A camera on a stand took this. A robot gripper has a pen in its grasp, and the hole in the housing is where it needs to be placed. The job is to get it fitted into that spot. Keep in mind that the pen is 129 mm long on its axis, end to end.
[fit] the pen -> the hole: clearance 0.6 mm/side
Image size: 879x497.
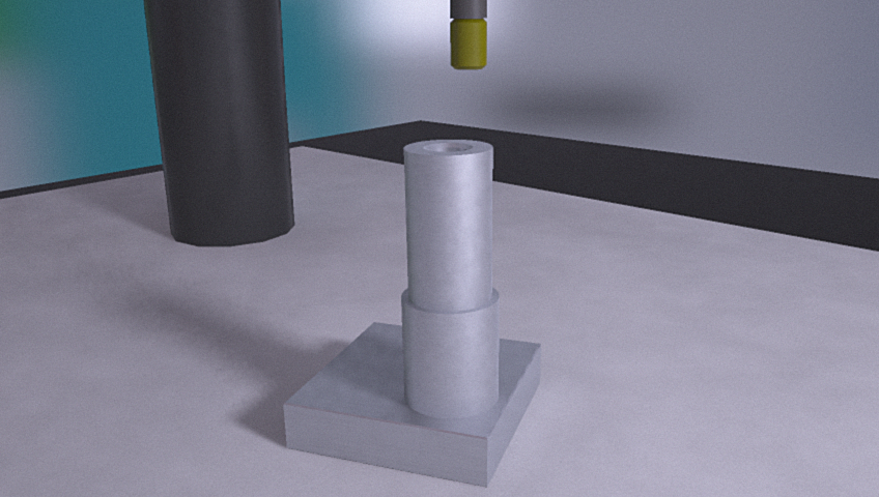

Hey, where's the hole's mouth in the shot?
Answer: (448, 147)
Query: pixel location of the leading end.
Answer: (468, 68)
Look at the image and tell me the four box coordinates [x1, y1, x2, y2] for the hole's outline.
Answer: [427, 143, 468, 151]
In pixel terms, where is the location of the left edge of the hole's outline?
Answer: (427, 147)
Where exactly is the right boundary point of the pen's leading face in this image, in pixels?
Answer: (483, 68)
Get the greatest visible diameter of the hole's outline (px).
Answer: 41 px
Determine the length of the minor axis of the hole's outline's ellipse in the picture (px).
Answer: 8 px
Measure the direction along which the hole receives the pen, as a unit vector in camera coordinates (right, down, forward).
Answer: [0.02, 0.95, 0.30]
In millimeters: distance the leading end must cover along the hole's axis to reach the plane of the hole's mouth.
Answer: 20 mm
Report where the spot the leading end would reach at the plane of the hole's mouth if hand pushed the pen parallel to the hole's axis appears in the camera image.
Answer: (469, 141)
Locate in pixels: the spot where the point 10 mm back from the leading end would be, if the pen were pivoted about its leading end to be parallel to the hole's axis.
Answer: (468, 29)
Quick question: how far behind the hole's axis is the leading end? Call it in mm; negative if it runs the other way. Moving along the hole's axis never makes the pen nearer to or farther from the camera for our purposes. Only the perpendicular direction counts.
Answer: 8
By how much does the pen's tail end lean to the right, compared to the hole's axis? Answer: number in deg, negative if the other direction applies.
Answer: 0
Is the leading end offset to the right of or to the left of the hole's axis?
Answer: Right
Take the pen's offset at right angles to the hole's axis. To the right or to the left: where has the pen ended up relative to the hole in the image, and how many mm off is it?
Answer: To the right, 6 mm
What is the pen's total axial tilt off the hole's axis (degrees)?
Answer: 0 deg
